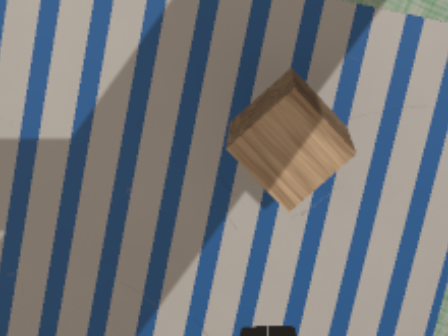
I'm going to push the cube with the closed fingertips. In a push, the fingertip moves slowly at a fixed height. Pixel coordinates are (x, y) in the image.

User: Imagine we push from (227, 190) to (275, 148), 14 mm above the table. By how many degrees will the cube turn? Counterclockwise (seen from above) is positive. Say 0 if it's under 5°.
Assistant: 0
